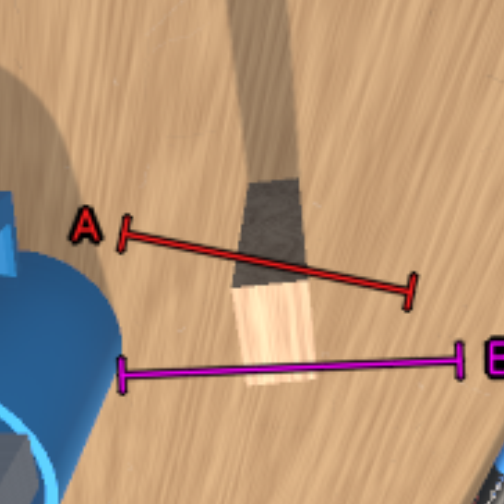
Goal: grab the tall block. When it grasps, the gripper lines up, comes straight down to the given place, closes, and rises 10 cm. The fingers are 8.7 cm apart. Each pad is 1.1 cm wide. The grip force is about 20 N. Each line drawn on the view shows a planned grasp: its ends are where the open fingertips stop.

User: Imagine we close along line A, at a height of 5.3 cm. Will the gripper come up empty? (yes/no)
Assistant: no
